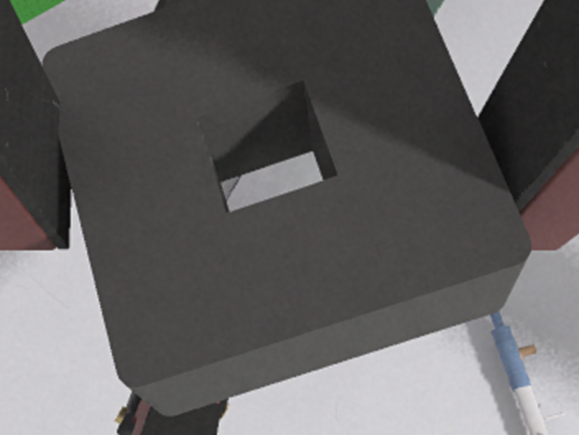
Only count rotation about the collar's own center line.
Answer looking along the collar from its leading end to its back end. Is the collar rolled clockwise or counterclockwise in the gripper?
clockwise

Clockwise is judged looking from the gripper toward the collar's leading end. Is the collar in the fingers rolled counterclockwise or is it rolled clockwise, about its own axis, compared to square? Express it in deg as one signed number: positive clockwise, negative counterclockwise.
-16

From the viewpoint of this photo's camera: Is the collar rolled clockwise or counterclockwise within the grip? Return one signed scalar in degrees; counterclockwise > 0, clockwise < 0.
16
